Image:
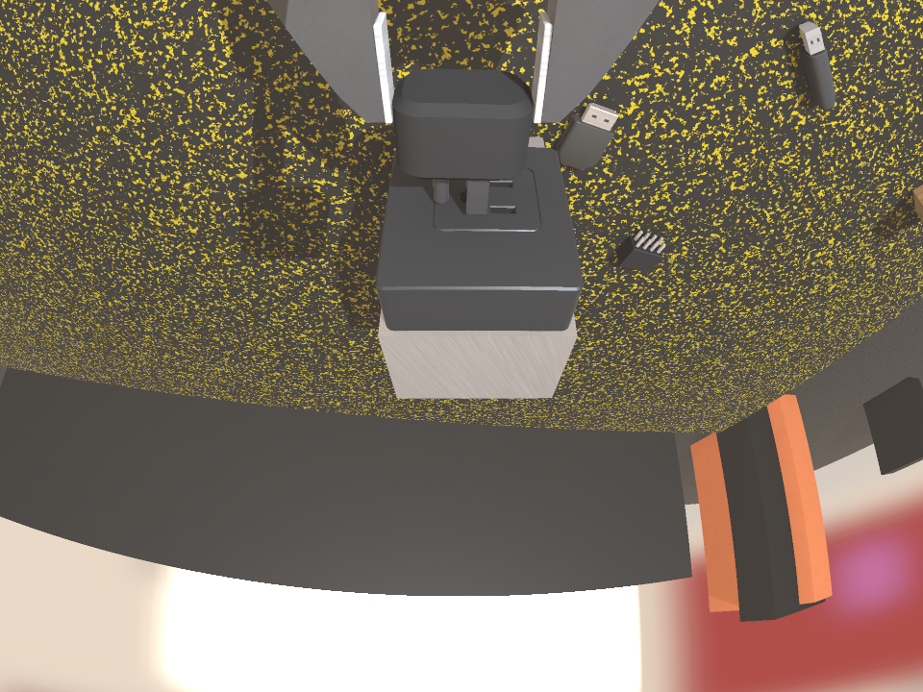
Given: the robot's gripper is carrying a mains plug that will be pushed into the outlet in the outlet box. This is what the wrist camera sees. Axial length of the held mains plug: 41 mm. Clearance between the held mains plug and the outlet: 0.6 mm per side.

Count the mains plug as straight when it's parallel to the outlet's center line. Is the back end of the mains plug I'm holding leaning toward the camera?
No.
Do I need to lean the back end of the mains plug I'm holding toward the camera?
Yes.
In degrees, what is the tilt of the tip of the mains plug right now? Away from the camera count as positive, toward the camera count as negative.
-2°
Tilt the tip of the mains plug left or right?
Right
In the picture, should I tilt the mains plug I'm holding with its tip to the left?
No
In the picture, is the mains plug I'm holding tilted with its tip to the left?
Yes
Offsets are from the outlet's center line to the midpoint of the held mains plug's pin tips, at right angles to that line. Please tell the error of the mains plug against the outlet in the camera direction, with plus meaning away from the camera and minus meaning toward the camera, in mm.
-3.6 mm
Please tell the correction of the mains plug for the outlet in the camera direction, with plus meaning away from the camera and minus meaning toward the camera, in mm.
+3.6 mm
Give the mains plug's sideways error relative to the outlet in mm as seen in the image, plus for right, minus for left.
-8.4 mm
